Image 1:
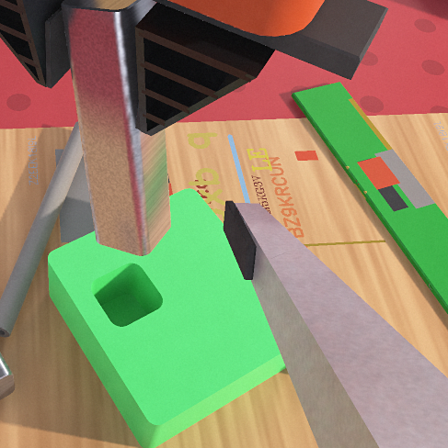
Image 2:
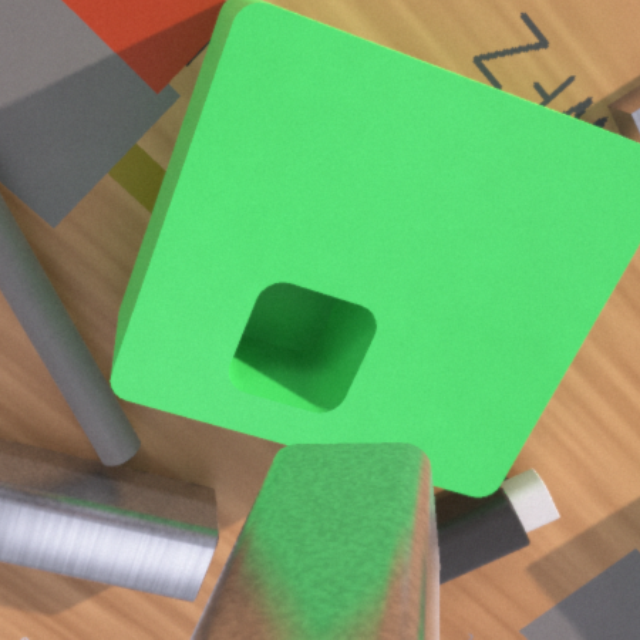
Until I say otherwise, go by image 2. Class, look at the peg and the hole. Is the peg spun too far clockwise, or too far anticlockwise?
anticlockwise

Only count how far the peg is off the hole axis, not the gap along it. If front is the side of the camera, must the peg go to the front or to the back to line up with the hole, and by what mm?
To the front, 1.5 mm.

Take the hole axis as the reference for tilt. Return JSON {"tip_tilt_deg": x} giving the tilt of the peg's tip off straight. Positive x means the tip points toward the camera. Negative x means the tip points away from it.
{"tip_tilt_deg": -15}

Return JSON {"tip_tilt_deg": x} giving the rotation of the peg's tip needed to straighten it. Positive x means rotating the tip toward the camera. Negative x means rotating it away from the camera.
{"tip_tilt_deg": 15}

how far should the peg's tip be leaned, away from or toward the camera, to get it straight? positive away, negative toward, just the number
-15°

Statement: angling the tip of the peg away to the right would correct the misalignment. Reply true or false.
false

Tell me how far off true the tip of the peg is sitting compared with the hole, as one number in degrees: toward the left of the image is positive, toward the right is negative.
-15°

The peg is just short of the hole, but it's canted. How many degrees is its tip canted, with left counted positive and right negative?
-15°
